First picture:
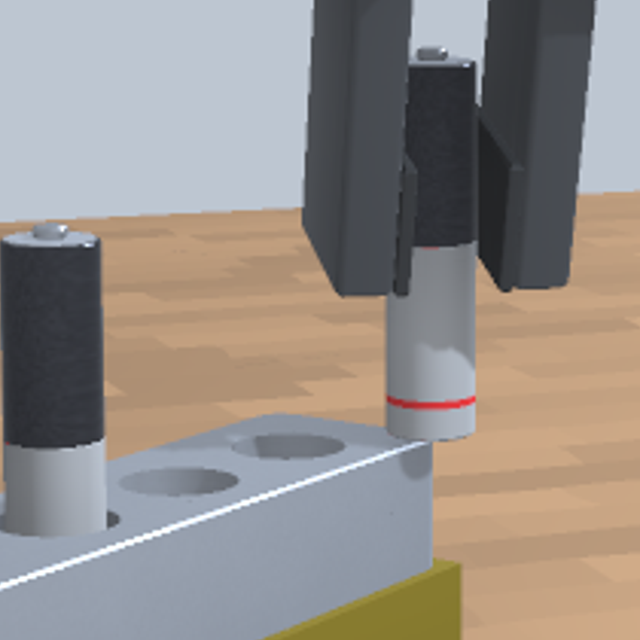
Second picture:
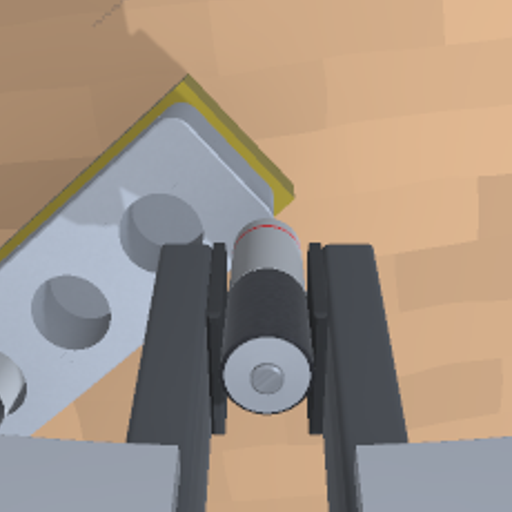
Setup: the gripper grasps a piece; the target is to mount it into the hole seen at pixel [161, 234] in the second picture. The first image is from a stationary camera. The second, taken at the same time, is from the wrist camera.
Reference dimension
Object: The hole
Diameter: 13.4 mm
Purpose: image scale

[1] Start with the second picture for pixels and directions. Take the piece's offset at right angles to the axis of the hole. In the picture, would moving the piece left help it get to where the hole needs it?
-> Yes
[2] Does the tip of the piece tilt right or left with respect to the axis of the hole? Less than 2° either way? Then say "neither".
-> neither
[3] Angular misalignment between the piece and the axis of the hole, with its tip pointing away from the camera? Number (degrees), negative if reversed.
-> -1
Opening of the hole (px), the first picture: (288, 446)
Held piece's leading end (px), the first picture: (430, 432)
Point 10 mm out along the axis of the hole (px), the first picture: (287, 362)
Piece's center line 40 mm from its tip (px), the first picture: (431, 94)
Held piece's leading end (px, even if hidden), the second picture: (267, 249)
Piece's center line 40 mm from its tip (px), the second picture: (267, 360)
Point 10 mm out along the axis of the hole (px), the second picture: (153, 253)
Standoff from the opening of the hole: 1.2 mm
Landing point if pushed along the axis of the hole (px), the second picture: (267, 246)
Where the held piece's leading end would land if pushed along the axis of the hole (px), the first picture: (430, 442)
